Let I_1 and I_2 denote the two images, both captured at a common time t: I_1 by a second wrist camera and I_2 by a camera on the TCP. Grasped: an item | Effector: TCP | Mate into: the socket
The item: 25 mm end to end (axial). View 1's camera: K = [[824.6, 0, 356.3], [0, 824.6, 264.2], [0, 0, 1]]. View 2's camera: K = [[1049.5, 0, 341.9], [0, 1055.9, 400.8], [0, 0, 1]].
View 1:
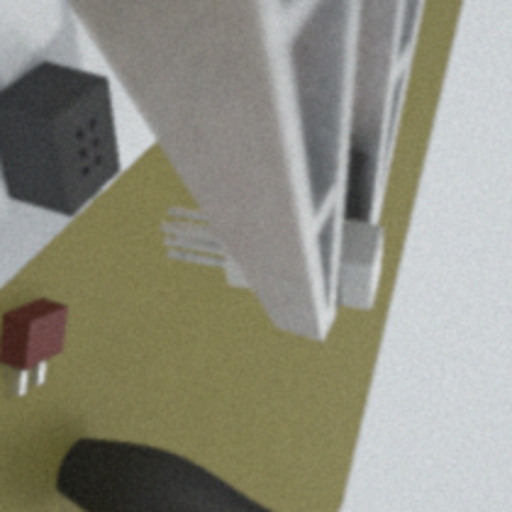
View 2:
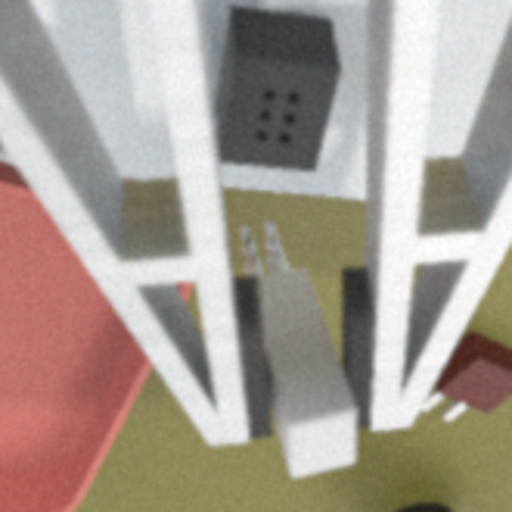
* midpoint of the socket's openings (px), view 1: (89, 147)
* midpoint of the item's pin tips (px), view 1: (168, 232)
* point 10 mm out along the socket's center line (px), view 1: (165, 169)
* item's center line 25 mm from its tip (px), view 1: (373, 267)
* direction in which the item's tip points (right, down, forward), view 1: [-0.98, -0.17, 0.09]
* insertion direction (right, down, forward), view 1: [-0.94, -0.28, 0.21]
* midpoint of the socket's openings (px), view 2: (277, 117)
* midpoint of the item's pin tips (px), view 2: (258, 245)
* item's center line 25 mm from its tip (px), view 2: (322, 442)
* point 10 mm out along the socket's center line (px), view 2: (285, 182)
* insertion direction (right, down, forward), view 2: [-0.11, -0.79, 0.60]
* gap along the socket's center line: 10.6 mm
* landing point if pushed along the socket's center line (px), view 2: (251, 176)
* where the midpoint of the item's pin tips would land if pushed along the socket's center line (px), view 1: (91, 208)

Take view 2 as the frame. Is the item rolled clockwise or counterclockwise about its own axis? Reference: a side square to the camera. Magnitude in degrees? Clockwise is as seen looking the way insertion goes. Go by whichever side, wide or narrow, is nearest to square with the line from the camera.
clockwise, 9°

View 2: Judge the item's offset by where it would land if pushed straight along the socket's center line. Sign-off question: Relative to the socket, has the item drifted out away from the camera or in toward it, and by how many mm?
Out away from the camera, 7.4 mm

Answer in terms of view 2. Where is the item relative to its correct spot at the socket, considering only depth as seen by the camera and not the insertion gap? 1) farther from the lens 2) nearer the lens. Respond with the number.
1

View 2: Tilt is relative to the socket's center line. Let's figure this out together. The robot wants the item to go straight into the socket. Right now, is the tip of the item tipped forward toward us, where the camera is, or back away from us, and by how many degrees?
Forward toward us, 2 degrees.

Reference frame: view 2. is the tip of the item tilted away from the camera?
no

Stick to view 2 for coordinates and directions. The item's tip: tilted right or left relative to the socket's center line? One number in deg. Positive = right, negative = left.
-9

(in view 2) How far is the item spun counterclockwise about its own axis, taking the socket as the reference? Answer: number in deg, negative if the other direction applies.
12

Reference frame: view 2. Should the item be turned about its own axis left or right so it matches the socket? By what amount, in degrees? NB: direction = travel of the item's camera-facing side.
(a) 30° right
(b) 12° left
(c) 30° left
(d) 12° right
d
